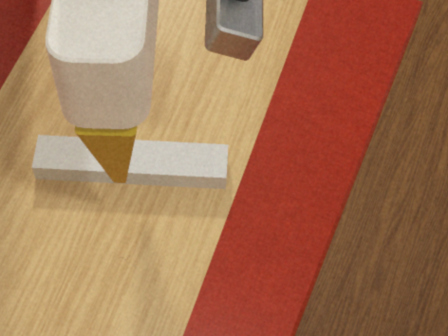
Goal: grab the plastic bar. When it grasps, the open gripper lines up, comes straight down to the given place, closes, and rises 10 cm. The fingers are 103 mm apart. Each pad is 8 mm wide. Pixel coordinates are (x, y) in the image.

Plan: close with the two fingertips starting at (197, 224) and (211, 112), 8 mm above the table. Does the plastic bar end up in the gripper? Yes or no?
Yes
